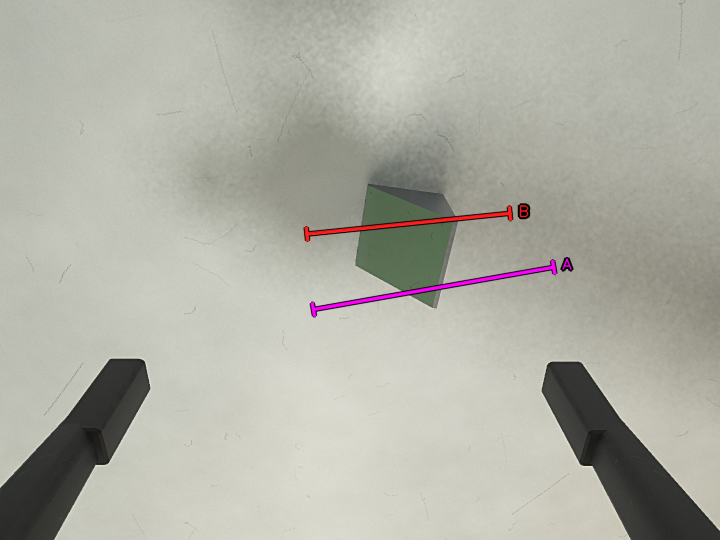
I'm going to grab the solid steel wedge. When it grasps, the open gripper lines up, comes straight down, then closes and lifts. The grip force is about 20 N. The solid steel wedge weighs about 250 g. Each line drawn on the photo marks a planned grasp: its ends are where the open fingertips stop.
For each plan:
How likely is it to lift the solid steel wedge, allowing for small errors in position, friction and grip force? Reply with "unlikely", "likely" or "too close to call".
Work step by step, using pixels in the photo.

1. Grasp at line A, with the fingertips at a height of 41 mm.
Open fingertips: [313, 309] and [553, 267]
Way in: clear.
Between the pads: nothing. They close 4 mm short of it.
Answer: unlikely
